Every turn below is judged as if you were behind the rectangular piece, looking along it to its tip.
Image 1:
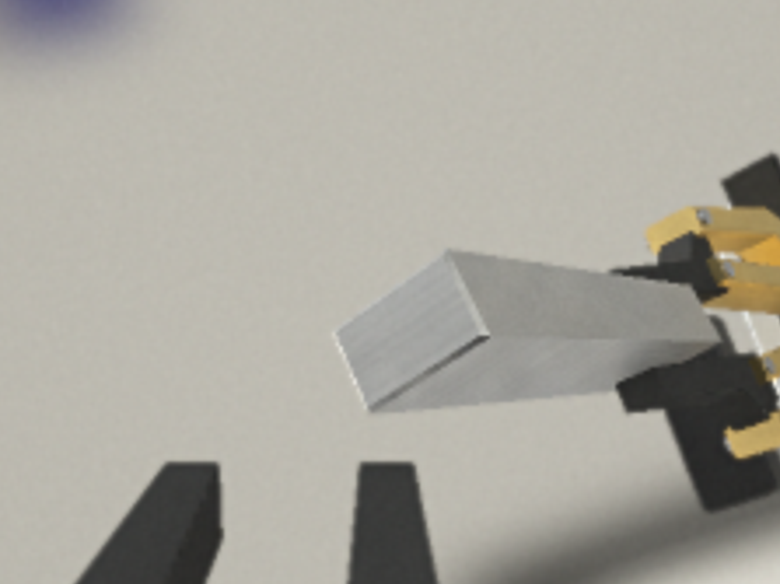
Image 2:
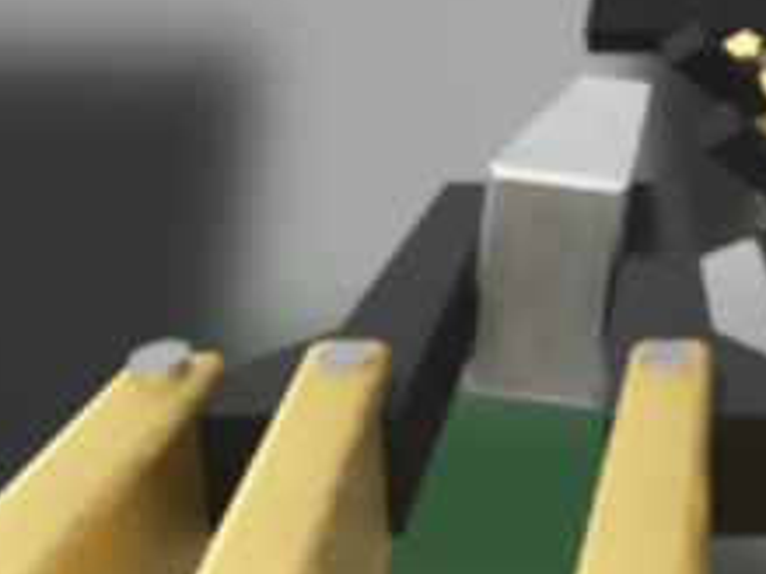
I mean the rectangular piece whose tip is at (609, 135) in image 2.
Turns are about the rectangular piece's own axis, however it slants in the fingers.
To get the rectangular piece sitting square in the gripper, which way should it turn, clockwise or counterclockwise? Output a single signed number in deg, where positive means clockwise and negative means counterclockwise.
-7
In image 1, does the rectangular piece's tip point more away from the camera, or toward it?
Toward
